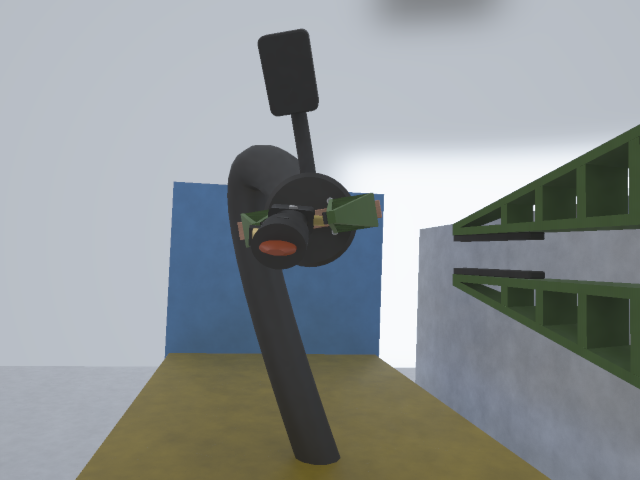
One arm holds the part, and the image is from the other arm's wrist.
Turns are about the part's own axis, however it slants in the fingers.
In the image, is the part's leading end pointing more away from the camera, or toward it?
toward
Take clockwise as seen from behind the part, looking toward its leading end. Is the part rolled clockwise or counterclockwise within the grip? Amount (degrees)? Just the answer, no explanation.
13° counterclockwise
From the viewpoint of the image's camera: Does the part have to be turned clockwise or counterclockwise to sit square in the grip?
counterclockwise
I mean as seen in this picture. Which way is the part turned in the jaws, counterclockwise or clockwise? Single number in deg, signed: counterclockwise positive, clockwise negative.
-13
